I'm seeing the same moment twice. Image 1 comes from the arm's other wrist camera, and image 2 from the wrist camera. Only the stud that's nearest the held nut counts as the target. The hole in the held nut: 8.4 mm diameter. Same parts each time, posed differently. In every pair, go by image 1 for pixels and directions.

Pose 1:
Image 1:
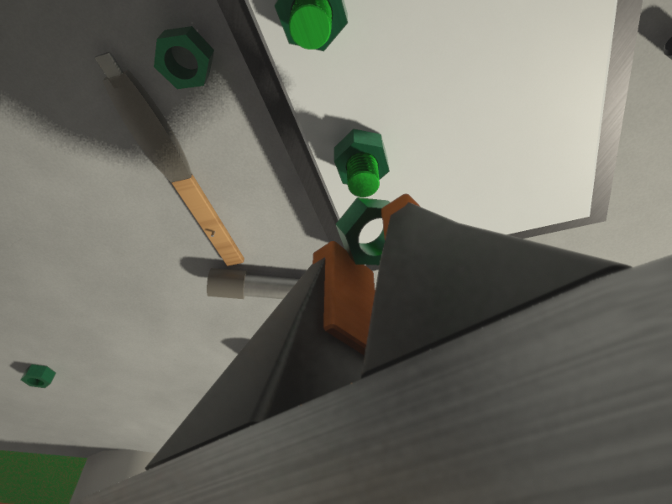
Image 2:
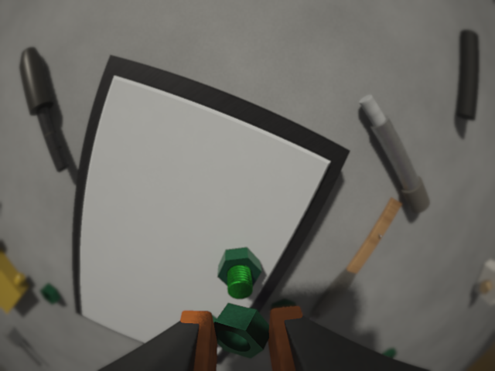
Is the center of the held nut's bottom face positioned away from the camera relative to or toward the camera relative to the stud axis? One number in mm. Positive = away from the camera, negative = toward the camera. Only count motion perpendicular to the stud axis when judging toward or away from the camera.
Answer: 1
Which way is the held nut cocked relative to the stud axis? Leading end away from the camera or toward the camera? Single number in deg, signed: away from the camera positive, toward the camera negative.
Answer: 18.1
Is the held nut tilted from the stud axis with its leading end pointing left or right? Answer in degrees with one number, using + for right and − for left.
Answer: -19.2
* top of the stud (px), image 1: (363, 185)
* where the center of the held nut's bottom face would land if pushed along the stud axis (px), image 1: (363, 190)

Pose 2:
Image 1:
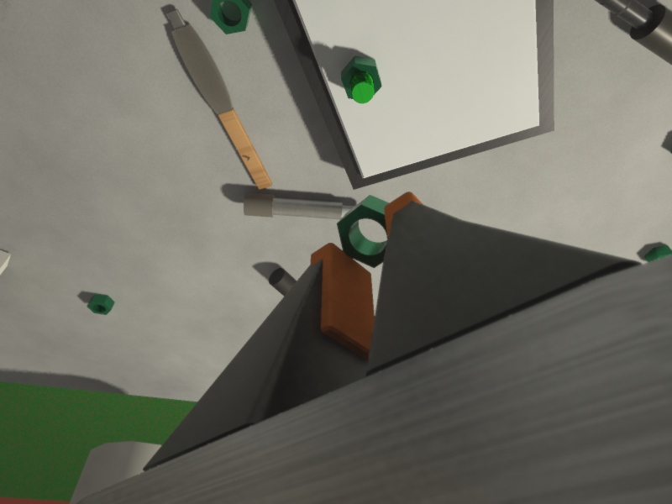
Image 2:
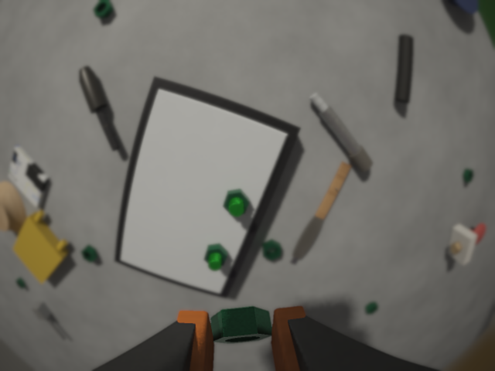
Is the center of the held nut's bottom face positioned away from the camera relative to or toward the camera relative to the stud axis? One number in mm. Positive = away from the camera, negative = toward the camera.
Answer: 0
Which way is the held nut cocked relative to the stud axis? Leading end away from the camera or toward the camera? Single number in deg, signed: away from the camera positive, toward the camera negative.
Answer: 20.9
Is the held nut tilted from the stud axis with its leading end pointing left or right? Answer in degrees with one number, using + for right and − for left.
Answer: 17.5
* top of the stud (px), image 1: (362, 93)
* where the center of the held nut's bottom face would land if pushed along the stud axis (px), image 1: (363, 93)

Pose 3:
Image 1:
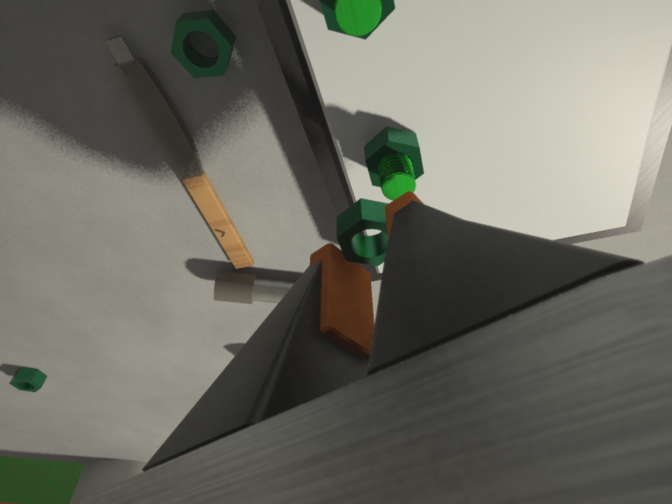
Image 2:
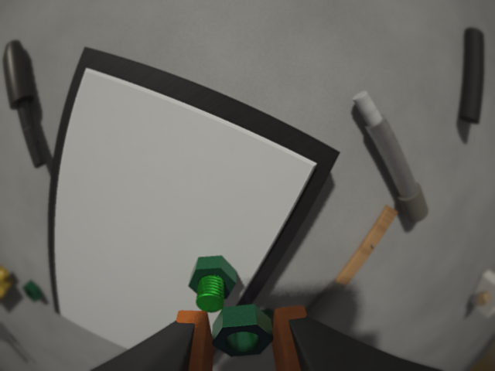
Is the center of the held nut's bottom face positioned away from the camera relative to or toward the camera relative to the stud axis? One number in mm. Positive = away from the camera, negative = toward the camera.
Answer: 4
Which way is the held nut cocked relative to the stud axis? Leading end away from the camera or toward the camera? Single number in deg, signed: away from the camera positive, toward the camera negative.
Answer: -1.1
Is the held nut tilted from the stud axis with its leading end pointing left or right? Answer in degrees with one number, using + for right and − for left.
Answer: -0.2
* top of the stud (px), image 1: (398, 188)
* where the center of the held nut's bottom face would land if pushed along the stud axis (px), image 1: (367, 205)
